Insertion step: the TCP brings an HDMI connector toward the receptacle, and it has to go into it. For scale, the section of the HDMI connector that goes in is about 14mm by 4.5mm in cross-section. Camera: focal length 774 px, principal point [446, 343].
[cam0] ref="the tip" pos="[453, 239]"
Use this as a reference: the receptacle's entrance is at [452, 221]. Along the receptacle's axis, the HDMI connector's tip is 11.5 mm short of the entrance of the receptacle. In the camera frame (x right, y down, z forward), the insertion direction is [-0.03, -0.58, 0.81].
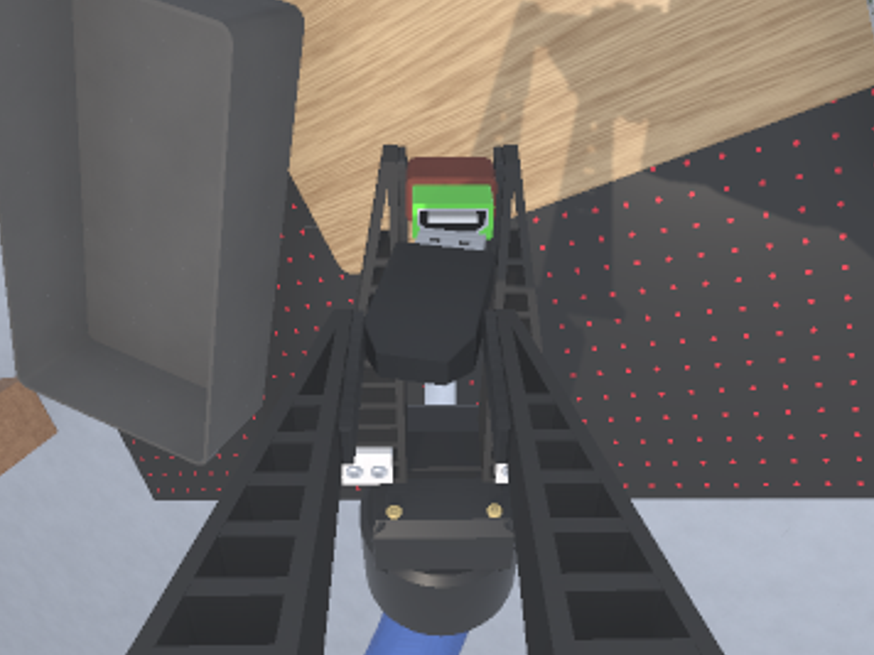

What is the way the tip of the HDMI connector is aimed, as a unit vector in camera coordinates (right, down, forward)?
[0.18, -0.66, 0.73]

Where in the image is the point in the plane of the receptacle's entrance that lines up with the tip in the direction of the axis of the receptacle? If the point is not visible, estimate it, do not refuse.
[451, 214]

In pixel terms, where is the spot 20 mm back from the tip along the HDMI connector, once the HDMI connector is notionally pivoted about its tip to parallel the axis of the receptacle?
[456, 288]

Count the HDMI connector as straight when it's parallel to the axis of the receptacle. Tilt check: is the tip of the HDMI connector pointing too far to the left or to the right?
right

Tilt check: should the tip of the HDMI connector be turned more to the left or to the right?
left

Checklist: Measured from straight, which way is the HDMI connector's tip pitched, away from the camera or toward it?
The tip is pitched 6.0° toward the camera.

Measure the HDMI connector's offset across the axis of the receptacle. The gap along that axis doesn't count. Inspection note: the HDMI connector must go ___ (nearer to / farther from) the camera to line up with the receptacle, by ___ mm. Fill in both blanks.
Farther from, 1.7 mm

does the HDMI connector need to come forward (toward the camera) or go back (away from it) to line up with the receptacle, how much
back, 1.7 mm

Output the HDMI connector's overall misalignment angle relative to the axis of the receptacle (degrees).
13.8
